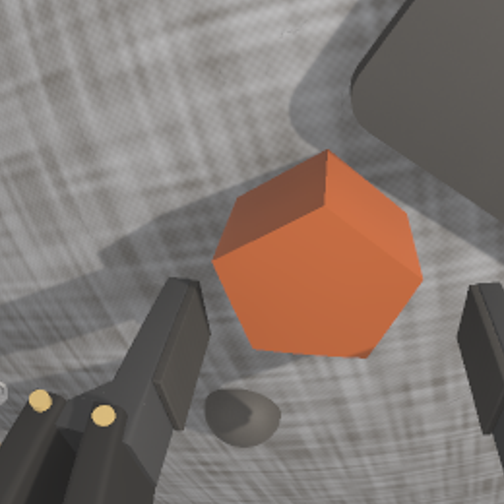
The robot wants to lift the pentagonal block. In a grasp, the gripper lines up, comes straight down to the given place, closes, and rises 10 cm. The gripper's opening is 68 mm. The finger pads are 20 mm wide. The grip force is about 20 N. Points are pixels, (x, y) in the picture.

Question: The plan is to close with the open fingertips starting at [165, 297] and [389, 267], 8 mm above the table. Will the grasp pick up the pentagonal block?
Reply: No.
